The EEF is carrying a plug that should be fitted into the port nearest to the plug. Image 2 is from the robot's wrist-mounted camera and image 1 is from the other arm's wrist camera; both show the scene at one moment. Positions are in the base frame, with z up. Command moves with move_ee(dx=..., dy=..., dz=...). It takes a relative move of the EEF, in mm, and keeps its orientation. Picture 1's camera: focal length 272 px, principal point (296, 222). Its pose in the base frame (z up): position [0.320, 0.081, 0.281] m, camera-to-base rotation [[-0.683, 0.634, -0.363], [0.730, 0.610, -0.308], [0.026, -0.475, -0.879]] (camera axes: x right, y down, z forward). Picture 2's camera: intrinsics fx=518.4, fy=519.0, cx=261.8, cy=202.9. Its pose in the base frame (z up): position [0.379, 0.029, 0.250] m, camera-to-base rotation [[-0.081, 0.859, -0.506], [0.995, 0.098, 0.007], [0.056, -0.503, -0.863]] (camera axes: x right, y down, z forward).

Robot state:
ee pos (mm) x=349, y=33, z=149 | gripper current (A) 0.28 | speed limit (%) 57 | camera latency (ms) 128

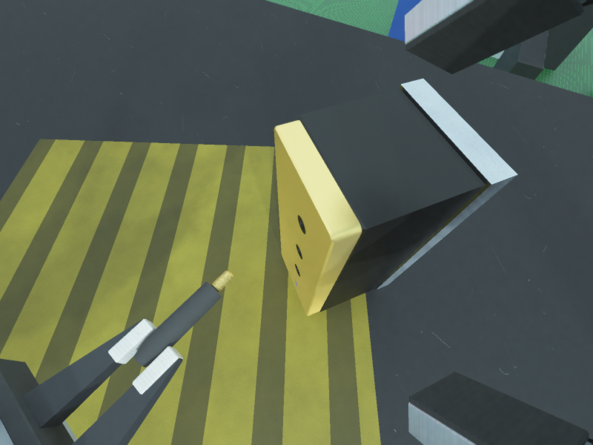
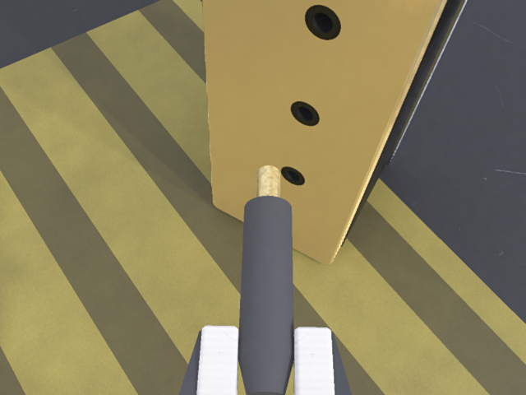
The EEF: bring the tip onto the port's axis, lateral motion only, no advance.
move_ee(dx=-3, dy=-7, dz=10)
